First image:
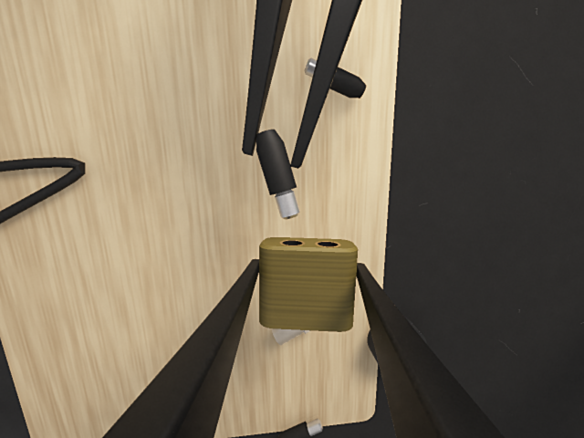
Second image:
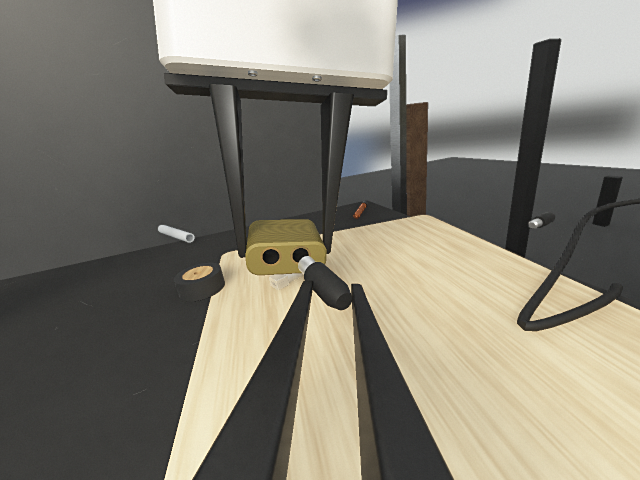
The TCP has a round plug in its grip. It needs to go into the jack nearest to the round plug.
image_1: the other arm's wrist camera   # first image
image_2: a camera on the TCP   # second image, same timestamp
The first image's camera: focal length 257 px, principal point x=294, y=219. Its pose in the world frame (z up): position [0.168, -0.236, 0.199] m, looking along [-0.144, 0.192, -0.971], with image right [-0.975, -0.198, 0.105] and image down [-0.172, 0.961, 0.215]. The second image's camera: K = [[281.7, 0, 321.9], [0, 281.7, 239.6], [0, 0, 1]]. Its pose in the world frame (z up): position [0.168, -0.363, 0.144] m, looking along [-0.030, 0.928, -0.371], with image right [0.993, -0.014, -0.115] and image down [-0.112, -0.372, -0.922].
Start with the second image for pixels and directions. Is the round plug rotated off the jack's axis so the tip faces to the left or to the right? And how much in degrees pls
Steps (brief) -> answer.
Tip at x=304, y=263
30 mm back along its center line: x=329, y=287
If it were straight, that would be at x=312, y=291
The difference has a component of 17.5 px to the right
At about 1.97 px/mm, that's 17.5 / 1.97 = 8.9 mm
Its rear end leans asin(8.9 / 30) = 17° that way, so its tip points to the left
Answer: 17° left
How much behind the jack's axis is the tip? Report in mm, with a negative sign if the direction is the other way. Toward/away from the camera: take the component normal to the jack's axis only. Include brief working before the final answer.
The second image: tip at x=304, y=263, jack at x=300, y=255
The first image: tip at x=291, y=217, jack at x=292, y=243
Let g be the gap along the axis, d the offset away from the second image's camera, and s the offset to the right in the second image
s ≈ 1.3 mm
In the second image it looks 5.1 mm out along the axis: 0.46 g + 0.89 d - 0.01 s = 5.1
In the first image it looks 13.2 mm out along the axis: 0.97 g + 0.25 d - 0.05 s = 13.2
Solving: g = 14.1 mm, d = -1.5 mm
Answer: -1.5
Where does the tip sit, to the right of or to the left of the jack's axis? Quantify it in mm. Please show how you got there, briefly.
Tip at x=304, y=263, jack at x=300, y=255
Gap along the axis ≈ 14.1 mm
Pushed straight in, it lands at x=301, y=252
Its miss has a component of 2.0 px to the right
Scale that way ≈ 1.56 px/mm
Offset = 2.0 / 1.56 = 1.3 mm
Answer: 1.3 mm right
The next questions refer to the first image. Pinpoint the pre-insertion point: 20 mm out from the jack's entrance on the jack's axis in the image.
x=293, y=205
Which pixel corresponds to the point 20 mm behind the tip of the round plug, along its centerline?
x=280, y=179
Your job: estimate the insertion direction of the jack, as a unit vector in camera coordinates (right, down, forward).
[-0.02, 0.99, 0.16]
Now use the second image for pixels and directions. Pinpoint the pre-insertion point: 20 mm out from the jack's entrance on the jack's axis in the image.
x=304, y=270
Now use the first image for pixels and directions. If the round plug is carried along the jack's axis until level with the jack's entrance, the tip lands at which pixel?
x=290, y=243
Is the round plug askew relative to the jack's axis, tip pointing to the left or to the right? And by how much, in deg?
18° right
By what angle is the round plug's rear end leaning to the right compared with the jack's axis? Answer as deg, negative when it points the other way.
-18
